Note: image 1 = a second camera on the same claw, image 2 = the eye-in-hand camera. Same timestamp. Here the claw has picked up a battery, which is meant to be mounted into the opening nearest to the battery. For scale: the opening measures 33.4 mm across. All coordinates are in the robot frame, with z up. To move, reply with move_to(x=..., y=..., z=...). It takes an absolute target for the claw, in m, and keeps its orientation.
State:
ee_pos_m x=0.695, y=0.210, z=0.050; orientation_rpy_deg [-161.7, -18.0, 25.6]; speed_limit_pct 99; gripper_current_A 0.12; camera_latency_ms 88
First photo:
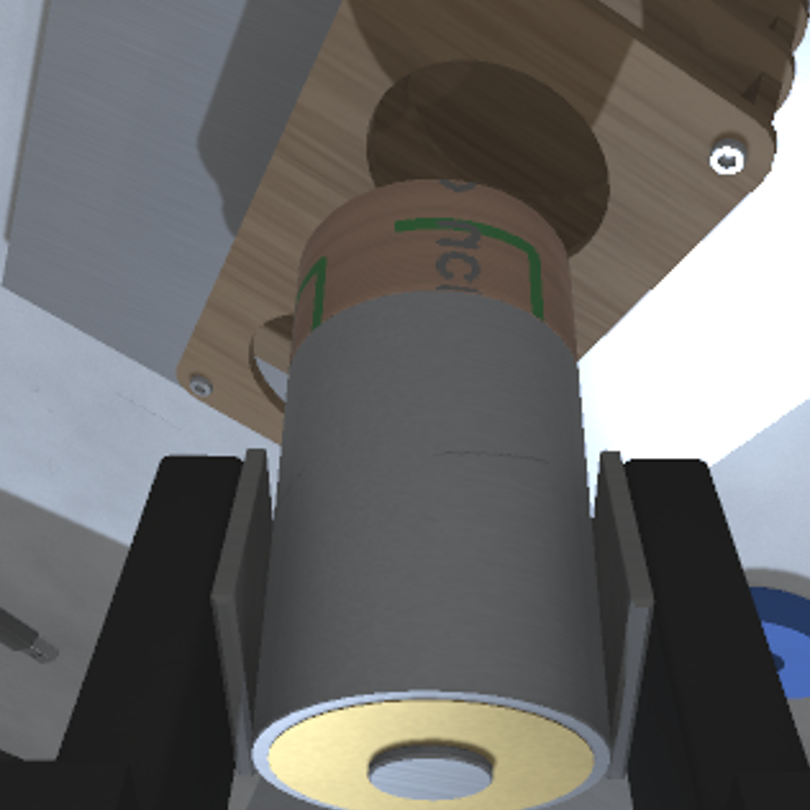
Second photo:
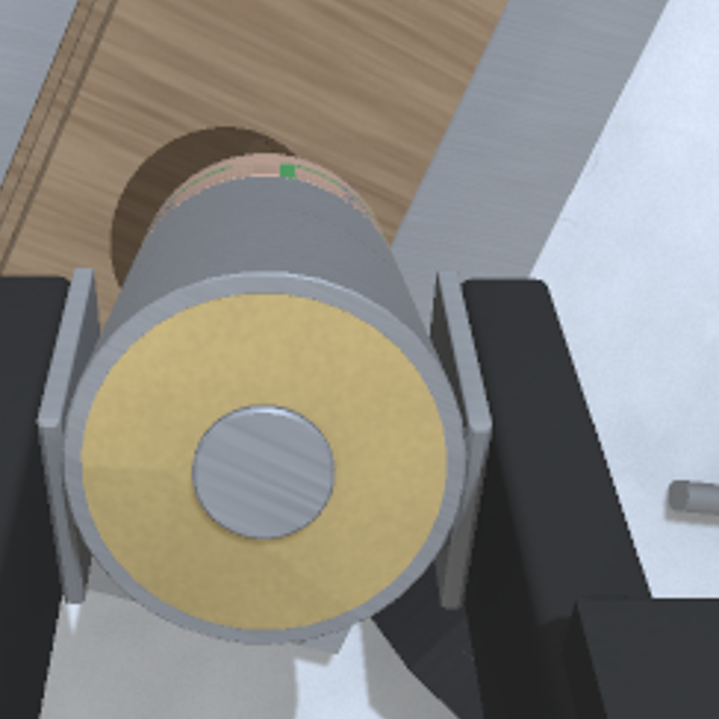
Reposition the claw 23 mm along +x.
move_to(x=0.718, y=0.210, z=0.050)
